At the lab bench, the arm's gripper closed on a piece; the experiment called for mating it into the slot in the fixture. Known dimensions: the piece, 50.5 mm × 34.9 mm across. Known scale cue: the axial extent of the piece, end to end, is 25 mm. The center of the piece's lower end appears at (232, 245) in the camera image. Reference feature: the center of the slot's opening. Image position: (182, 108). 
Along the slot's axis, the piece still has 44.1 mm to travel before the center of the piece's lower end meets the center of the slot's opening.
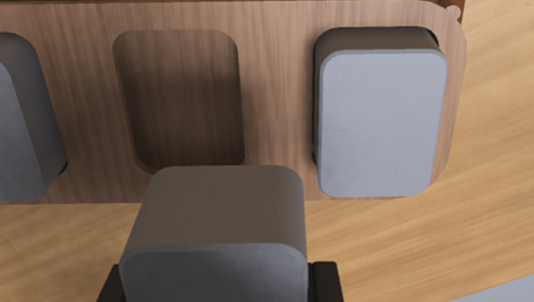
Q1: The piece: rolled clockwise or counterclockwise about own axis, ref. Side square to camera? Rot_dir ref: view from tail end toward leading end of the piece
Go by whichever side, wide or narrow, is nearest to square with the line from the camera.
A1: Counterclockwise
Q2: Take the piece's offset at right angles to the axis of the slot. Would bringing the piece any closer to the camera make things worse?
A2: No
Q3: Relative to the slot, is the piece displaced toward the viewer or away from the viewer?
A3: Away from the viewer
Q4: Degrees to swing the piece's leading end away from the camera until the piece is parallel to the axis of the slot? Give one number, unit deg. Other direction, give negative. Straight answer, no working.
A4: 0
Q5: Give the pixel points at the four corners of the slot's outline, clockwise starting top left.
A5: (107, 30), (236, 28), (246, 174), (137, 175)
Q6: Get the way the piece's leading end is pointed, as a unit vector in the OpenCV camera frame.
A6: [-0.01, -0.46, 0.89]
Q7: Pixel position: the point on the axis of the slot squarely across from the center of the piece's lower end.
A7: (146, 204)
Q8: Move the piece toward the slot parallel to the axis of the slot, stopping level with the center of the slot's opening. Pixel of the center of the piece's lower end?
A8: (245, 143)
